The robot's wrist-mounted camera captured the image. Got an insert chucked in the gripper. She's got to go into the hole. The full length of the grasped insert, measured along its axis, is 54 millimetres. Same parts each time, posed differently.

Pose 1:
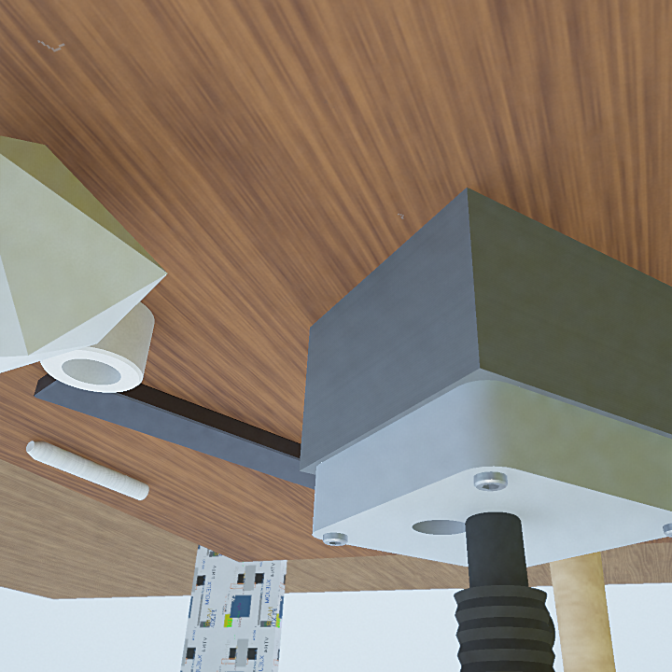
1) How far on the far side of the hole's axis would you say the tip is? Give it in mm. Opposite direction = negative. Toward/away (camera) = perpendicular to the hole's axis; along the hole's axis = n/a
-7.1
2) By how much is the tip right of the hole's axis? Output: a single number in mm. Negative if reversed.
10.6
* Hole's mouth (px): (441, 527)

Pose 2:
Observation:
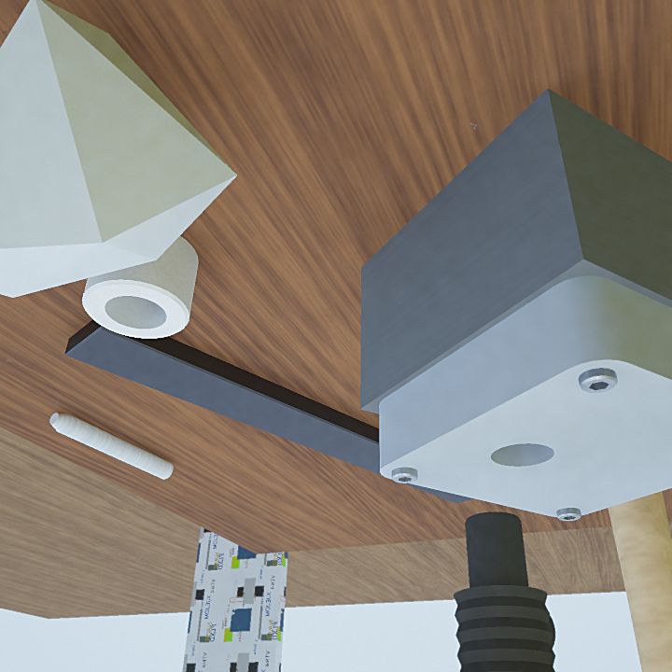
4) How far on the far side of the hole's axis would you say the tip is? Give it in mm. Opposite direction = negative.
5.8
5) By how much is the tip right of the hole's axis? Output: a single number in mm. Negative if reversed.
-7.2
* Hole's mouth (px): (522, 455)

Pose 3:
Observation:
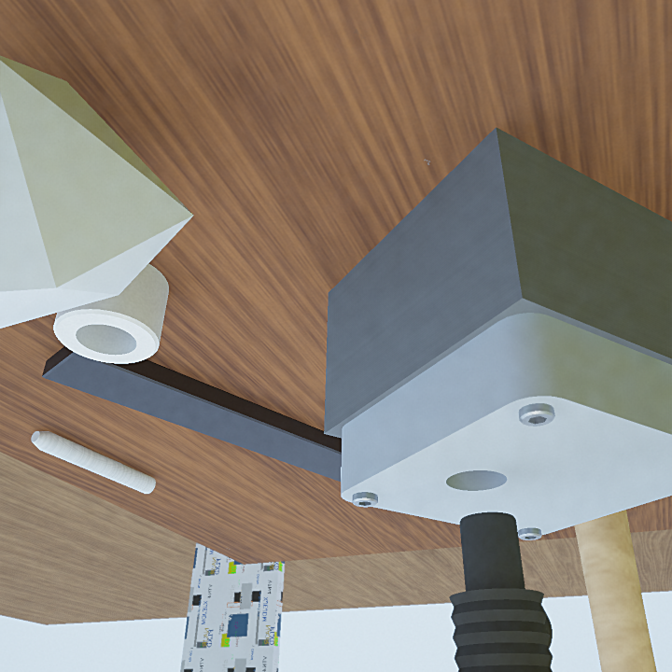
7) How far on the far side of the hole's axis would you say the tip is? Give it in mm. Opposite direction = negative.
-0.7
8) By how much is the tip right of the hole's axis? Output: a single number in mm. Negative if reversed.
1.4
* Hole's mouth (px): (476, 480)
